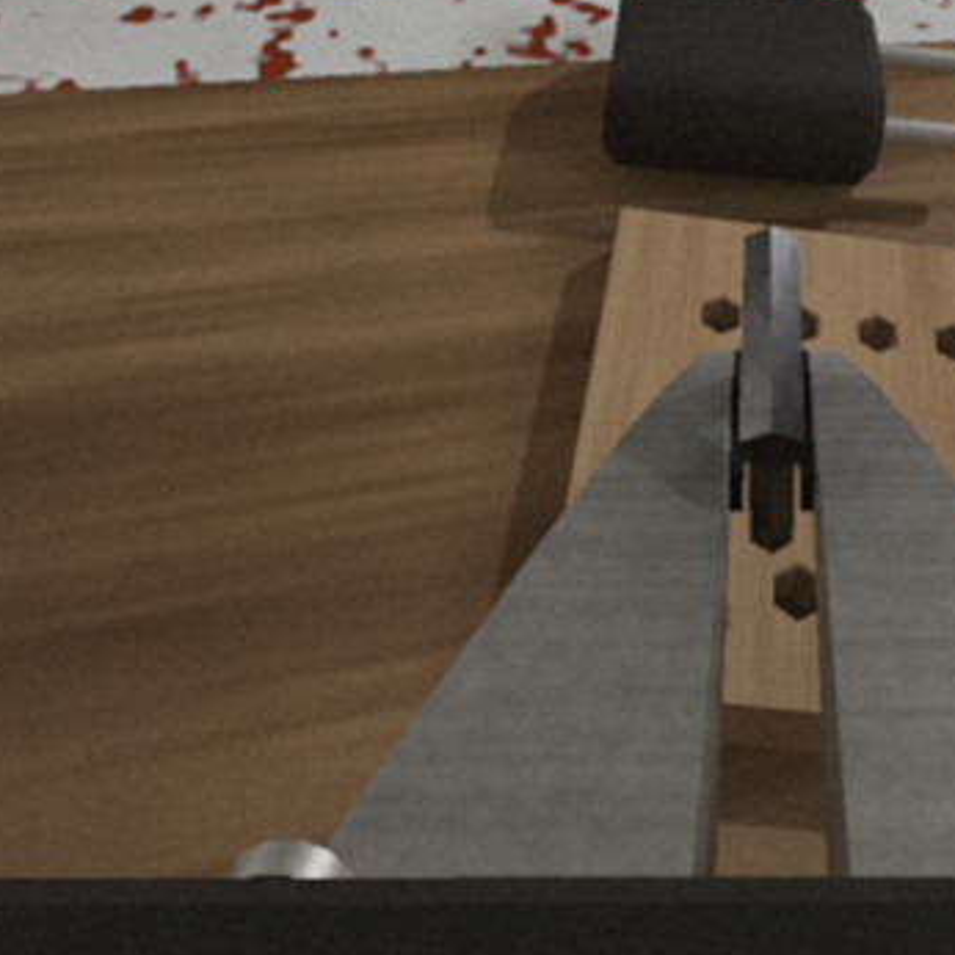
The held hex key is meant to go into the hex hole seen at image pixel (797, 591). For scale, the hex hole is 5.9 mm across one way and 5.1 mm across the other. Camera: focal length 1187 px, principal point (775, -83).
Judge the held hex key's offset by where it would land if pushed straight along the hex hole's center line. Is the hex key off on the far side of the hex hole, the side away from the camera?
Yes

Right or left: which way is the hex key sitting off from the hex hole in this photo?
left

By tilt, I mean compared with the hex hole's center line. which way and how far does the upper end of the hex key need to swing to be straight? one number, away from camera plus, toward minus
+8°

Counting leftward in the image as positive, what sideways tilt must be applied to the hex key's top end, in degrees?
-6°
